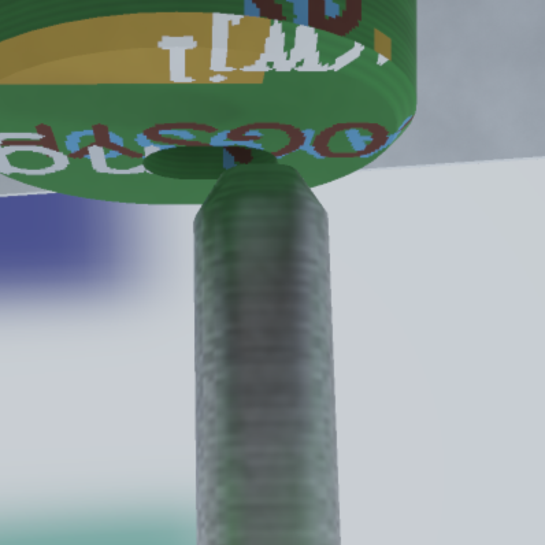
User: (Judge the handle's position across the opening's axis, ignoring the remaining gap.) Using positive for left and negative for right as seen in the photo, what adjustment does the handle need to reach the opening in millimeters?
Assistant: +4.6 mm
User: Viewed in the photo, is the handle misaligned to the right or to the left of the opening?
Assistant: Right
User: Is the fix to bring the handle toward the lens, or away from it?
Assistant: Away from the lens, 11.8 mm.
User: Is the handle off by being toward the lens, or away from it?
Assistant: Toward the lens, 11.8 mm.
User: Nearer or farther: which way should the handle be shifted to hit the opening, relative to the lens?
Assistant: Farther
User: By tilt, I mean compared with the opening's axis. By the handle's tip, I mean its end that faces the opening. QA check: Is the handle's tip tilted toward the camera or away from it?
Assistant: The tip is tilted 10° away from the camera.
